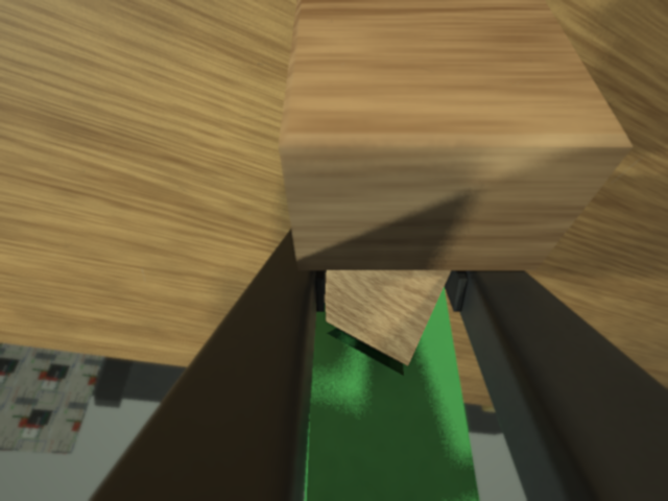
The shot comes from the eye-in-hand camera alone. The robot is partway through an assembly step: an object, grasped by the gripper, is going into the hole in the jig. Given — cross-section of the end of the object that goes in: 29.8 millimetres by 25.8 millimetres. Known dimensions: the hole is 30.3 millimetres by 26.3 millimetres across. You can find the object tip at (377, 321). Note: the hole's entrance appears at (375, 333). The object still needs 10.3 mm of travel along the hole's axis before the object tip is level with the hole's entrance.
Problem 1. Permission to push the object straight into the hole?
Yes. It's lined up and straight, so guide it straight in.

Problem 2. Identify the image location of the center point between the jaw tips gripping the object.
(378, 229)

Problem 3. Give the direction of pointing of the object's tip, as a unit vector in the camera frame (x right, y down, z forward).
[0.00, 0.56, 0.83]

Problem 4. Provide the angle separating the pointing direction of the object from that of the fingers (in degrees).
65

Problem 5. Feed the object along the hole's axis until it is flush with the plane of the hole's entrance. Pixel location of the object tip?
(375, 333)

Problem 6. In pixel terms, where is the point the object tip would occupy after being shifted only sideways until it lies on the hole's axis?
(377, 321)
